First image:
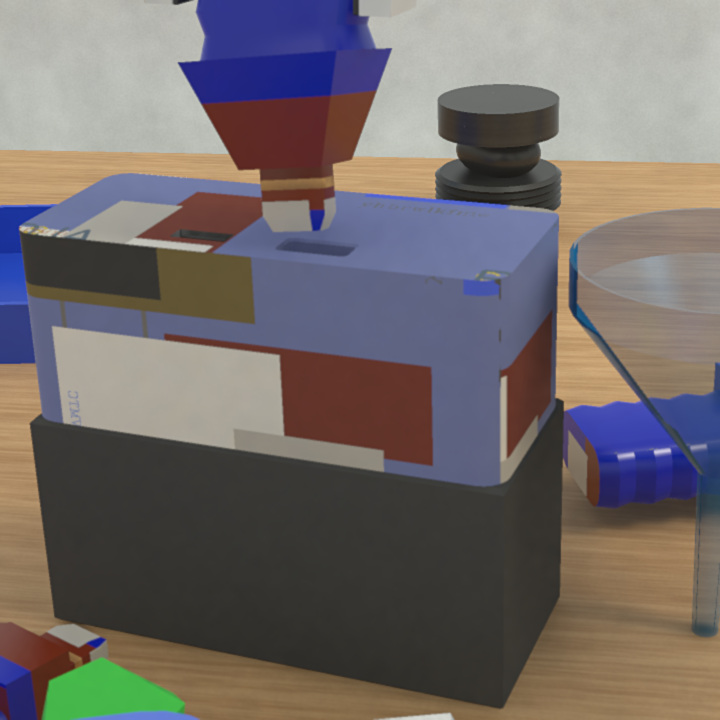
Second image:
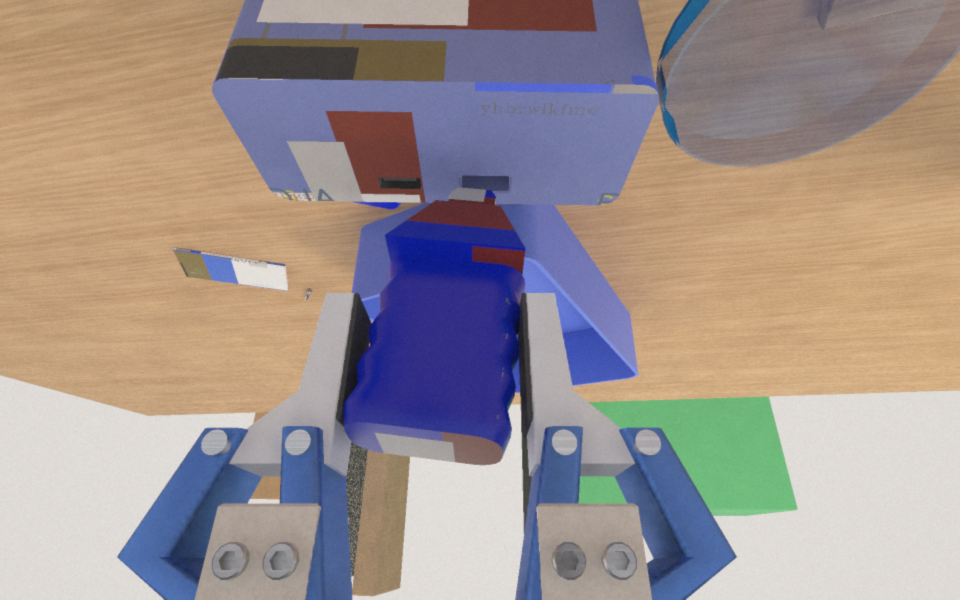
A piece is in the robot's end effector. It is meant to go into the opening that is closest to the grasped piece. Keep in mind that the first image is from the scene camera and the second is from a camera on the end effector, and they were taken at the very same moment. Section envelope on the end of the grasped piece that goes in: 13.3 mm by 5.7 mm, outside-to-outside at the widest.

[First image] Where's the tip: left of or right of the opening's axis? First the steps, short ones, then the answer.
Tip at (300, 229), opening at (316, 247)
Gap along the axis ≈ 3.4 mm
Pushed straight in, it lands at (301, 246)
Its miss has a component of 15.2 px left
Scale that way ≈ 5.14 px/mm
Offset = 15.2 / 5.14 = 3.0 mm
=> left

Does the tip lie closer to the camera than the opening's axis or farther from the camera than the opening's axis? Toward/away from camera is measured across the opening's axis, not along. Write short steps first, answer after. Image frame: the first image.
The first image: tip at (300, 229), opening at (316, 247)
The second image: tip at (474, 194), opening at (485, 184)
Let g be the gap along the axis, d the offset away from the first image's camera, and s the offset to the right in the first image
s ≈ -3.0 mm
In the first image it looks 3.4 mm out along the axis: 0.94 g + 0.33 d = 3.4
In the second image it looks 2.9 mm out along the axis: 0.77 g - 0.59 d - 0.26 s = 2.9
Solving: g = 3.3 mm, d = 0.8 mm
=> farther

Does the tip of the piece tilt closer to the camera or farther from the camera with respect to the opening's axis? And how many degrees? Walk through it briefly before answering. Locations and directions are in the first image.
If it were straight, the piece would be seen about 71° from end-on
It's seen about 84° from end-on
Its rear end leans 84 - 71 = 13° farther from the camera, so its tip points closer to the camera
=> closer, 13 deg

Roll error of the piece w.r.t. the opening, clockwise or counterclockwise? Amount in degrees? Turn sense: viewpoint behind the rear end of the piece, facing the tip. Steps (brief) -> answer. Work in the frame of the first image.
Across its tip, its midline runs from (277, 230) to (325, 229)
Matched to the opening, that would run from (277, 230) to (324, 229)
So it's rolled about 1° counterclockwise
=> counterclockwise, 1 deg

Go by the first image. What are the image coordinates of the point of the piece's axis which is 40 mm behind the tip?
(284, 19)

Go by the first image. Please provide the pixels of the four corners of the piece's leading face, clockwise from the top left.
(272, 232), (281, 229), (329, 227), (320, 230)

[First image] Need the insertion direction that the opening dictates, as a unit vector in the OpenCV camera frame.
[0.03, 0.92, 0.39]

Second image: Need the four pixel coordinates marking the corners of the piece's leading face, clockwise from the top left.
(457, 187), (492, 190), (492, 202), (457, 199)

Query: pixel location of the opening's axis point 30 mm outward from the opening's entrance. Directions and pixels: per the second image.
(484, 274)

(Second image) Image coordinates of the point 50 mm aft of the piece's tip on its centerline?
(445, 339)

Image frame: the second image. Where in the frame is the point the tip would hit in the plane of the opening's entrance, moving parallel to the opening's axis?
(475, 185)

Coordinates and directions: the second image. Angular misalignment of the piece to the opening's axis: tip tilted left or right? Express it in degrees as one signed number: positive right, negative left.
7

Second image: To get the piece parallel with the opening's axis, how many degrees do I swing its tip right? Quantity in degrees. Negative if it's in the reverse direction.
-7

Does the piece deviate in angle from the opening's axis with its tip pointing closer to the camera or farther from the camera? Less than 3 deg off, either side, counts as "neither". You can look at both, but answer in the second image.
farther

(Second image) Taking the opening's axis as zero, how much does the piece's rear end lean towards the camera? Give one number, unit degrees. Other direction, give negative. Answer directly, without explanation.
11

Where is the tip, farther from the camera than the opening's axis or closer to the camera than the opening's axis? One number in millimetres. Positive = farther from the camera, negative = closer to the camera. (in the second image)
0.5
